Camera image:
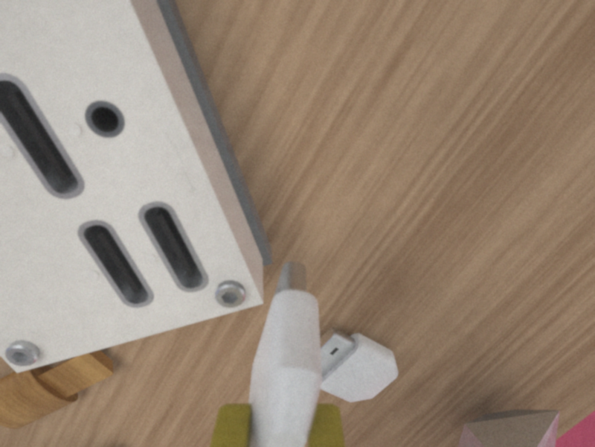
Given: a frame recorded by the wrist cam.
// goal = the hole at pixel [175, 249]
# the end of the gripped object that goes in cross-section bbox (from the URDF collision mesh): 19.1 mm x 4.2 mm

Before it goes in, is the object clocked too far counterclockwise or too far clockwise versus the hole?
clockwise
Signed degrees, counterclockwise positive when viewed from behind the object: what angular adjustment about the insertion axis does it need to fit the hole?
+30
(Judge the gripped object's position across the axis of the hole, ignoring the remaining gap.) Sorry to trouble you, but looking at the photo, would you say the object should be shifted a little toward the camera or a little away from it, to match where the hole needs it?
toward
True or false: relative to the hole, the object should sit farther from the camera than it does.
False
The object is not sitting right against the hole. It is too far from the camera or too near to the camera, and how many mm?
Too far from the camera, by 2.6 mm.
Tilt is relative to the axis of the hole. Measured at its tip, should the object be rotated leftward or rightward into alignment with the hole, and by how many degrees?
Leftward, 4°
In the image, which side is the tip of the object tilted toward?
Right
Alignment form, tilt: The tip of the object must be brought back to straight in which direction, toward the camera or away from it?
The tip must be brought back 6° away from the camera.
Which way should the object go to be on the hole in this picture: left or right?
left
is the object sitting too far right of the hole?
yes
